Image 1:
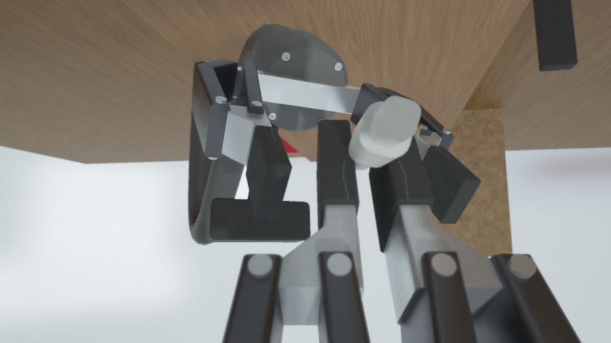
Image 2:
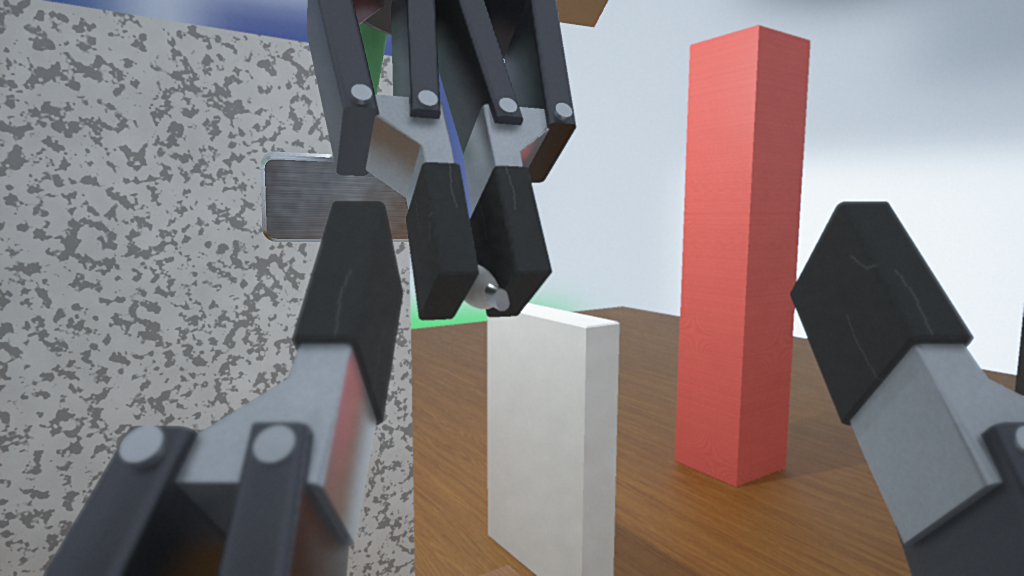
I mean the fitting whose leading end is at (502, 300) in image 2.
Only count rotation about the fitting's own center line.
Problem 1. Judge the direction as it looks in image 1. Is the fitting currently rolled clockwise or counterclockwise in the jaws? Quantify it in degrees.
clockwise, 17 degrees
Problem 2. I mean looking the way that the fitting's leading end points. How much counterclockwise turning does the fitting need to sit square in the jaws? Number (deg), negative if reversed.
17
